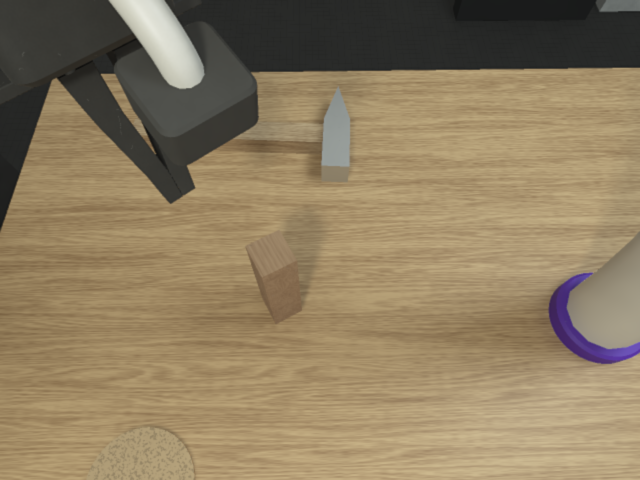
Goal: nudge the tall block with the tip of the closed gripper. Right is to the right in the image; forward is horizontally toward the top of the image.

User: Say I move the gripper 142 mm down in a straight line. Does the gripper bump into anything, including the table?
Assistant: No
